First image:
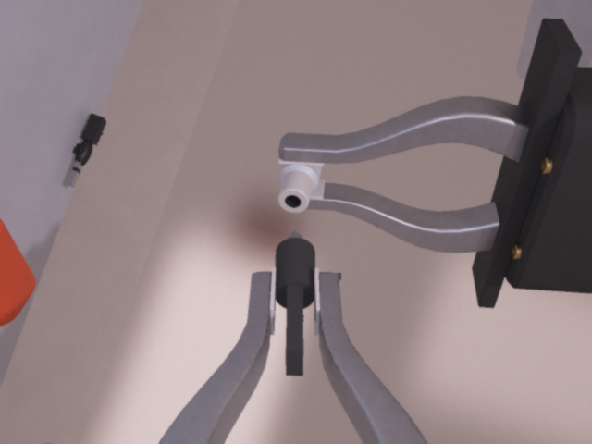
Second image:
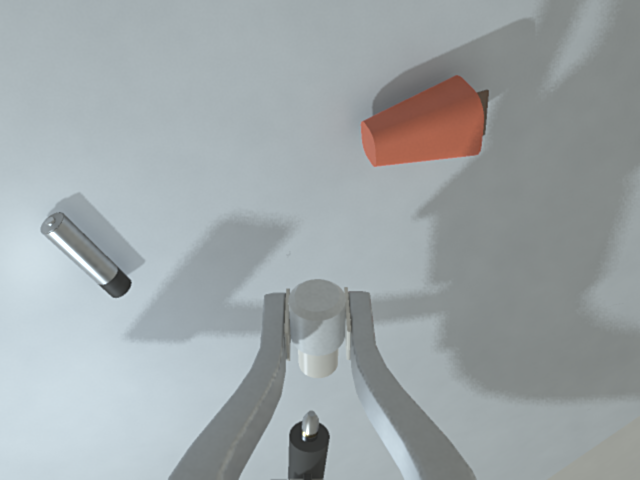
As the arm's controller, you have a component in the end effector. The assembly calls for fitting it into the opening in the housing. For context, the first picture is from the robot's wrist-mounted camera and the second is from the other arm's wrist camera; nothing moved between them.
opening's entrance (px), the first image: [293, 201]
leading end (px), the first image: [295, 233]
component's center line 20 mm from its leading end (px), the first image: [295, 282]
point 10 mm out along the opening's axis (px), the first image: [287, 223]
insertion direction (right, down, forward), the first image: [0.17, -0.66, 0.73]
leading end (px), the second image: [311, 413]
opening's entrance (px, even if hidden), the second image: [318, 362]
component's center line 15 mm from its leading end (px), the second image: [308, 452]
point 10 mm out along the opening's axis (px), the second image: [318, 387]
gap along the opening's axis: 16 mm
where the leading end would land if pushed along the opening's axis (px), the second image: [310, 375]
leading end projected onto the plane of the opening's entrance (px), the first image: [304, 197]
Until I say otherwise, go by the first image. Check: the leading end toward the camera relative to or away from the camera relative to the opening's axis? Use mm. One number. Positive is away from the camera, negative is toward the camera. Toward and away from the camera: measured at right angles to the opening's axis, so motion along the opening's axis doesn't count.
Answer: -3
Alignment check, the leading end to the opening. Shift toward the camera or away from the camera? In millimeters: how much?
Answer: 3 mm away
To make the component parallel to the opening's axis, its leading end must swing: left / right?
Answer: right
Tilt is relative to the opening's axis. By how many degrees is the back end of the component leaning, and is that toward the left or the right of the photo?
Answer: 8°, toward the right.
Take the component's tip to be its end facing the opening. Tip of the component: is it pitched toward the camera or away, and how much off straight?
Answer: Away, 7°
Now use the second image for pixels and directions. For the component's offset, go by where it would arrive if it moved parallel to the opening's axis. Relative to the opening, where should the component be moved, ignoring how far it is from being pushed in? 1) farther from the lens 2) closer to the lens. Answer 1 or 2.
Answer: 1
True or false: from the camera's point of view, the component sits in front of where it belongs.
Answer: True
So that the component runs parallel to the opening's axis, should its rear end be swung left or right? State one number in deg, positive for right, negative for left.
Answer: +5
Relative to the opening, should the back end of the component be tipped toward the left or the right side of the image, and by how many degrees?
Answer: Toward the right side, 5 degrees
